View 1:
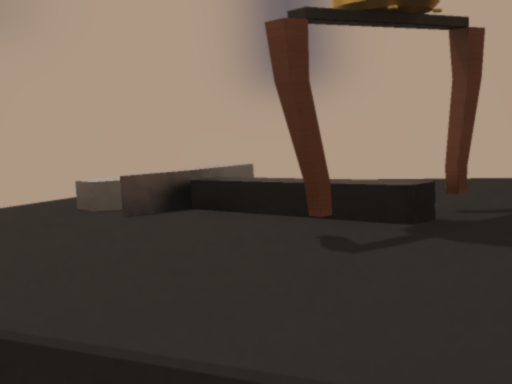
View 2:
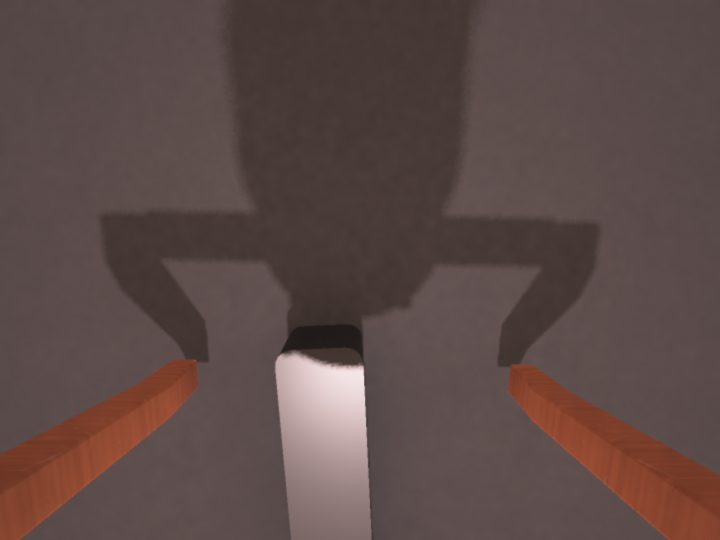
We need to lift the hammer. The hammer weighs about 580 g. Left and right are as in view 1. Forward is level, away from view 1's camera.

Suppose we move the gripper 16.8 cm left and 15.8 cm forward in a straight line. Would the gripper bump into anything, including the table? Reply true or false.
true
